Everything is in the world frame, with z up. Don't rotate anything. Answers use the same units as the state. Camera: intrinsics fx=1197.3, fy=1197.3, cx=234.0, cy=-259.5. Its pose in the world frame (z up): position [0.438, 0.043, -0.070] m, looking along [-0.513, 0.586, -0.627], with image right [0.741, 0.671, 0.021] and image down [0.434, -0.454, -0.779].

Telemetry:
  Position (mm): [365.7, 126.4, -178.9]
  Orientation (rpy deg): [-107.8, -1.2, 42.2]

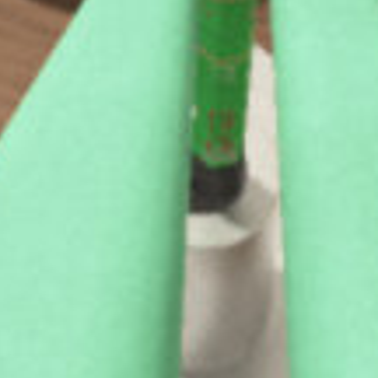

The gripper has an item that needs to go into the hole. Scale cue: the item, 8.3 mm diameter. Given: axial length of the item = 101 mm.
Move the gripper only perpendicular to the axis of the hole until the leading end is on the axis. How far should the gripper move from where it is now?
[-2.9, -0.3, 0.0]
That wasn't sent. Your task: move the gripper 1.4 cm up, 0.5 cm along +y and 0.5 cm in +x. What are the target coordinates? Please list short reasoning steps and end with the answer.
Now at [365.7, 126.4, -178.9]
Move by [5.0, 5.0, 14.0]
x: 365.7 + 5.0 = 370.7
y: 126.4 + 5.0 = 131.4
z: -178.9 + 14.0 = -164.9
Answer: [370.7, 131.4, -164.9]
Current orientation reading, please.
[-107.8, -1.2, 42.2]
